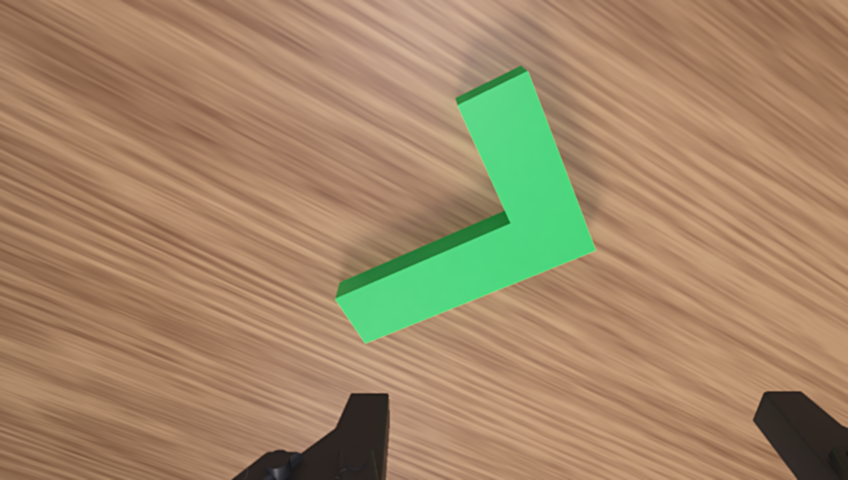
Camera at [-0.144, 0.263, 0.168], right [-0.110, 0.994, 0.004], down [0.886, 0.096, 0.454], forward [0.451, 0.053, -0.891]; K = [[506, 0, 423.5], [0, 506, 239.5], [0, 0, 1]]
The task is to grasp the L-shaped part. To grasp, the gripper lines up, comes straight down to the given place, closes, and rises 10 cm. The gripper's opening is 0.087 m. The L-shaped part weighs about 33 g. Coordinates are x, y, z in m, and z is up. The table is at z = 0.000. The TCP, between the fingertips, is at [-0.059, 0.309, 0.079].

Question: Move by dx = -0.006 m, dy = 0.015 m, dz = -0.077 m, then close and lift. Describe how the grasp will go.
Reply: A finger hits the L-shaped part on the way in.

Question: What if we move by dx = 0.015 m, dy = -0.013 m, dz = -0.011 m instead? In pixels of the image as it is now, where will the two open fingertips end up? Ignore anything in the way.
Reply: [339, 414] and [665, 413]

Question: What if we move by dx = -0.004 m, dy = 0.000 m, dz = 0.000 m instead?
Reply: [390, 396] and [764, 395]
